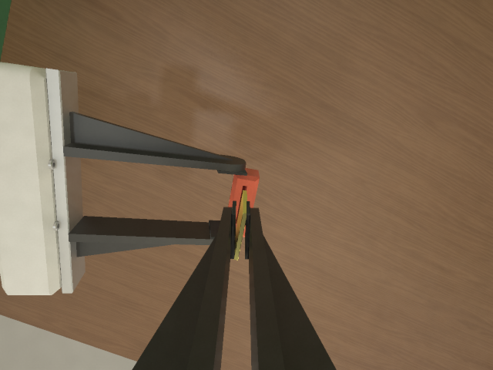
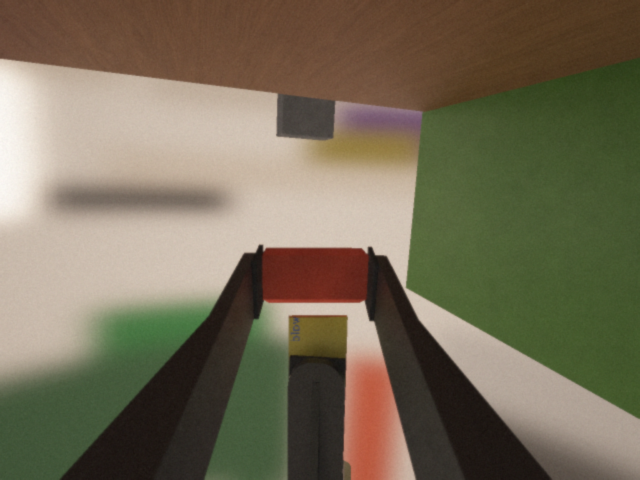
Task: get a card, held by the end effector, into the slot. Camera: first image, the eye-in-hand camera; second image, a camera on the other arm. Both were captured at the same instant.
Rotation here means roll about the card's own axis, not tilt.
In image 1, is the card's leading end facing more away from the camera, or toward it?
away

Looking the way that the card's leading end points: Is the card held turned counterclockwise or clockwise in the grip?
clockwise

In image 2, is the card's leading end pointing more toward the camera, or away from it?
toward
